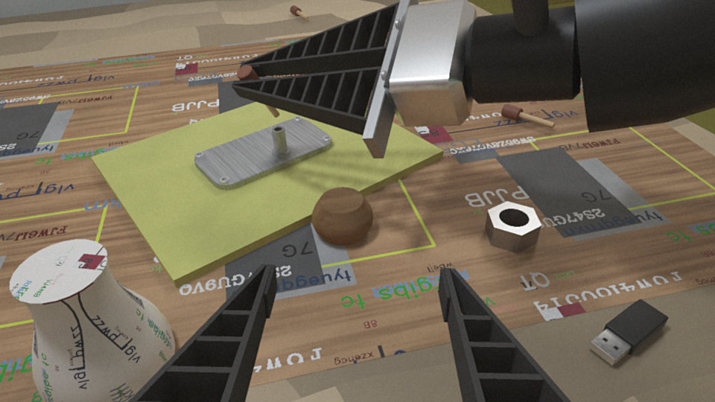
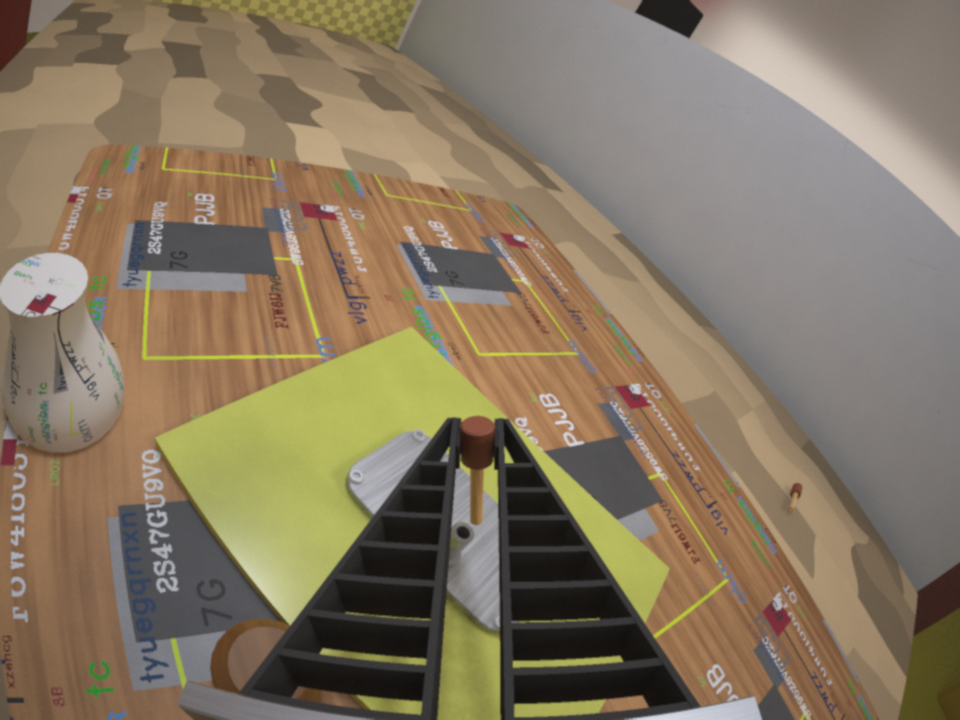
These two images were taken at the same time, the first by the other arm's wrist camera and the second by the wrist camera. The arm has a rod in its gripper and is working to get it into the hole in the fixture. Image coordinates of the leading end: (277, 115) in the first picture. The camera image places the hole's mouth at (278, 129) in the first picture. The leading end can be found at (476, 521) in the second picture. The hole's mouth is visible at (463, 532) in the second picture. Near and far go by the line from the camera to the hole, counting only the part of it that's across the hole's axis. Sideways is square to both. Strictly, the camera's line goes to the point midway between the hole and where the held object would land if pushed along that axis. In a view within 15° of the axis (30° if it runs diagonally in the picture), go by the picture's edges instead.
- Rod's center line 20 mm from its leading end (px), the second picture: (476, 478)
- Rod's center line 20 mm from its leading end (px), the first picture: (261, 94)
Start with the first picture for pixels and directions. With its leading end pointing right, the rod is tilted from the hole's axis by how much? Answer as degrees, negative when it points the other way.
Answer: 22
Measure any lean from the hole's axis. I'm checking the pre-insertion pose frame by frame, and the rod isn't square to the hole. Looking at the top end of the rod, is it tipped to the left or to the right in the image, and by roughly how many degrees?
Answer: To the left, about 22°
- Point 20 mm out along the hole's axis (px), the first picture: (274, 101)
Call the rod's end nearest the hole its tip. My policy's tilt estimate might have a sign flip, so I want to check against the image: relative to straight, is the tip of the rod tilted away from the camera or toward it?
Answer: The tip is tilted away from the camera.
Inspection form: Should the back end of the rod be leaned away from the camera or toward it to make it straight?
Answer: The back end should be leaned 17° away from the camera.
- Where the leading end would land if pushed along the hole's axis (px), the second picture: (464, 533)
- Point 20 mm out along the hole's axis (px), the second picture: (488, 506)
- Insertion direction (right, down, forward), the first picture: [0.03, 0.79, 0.61]
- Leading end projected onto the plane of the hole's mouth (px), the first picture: (278, 128)
